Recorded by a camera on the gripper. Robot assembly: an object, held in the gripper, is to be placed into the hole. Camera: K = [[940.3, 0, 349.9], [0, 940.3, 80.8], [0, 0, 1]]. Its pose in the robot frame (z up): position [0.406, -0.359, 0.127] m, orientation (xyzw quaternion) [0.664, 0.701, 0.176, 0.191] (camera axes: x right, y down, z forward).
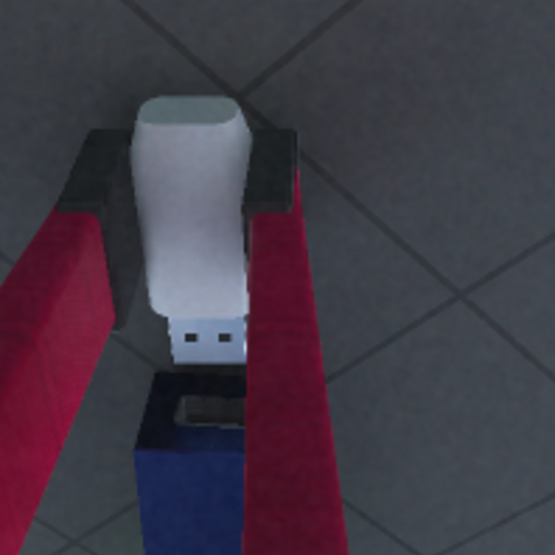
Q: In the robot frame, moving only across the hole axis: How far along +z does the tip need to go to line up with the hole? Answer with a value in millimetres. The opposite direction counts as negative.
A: +4.0
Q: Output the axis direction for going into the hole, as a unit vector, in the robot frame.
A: [1.00, 0.00, 0.00]
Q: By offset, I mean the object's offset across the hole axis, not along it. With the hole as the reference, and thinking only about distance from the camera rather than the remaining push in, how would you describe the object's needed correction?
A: Closer to the camera
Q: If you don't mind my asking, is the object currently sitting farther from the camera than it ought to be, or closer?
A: farther
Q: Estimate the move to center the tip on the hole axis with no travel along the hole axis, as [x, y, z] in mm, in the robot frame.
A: [0.0, 1.1, 4.0]
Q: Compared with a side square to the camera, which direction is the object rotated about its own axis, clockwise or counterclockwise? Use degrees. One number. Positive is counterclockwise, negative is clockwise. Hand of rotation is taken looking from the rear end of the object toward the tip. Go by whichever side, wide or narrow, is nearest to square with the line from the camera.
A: -11
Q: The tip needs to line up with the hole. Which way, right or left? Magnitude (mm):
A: 0.3 mm right
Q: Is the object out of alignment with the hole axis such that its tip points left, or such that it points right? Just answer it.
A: Right
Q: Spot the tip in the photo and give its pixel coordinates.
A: (212, 353)
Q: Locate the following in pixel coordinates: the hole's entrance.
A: (217, 411)
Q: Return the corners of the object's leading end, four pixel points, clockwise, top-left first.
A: (177, 343), (250, 343), (248, 364), (173, 364)
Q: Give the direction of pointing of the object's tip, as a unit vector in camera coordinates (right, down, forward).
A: [0.00, 0.87, 0.49]
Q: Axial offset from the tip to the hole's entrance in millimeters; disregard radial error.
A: 8.9 mm
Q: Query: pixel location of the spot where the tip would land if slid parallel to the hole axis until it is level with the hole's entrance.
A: (214, 392)
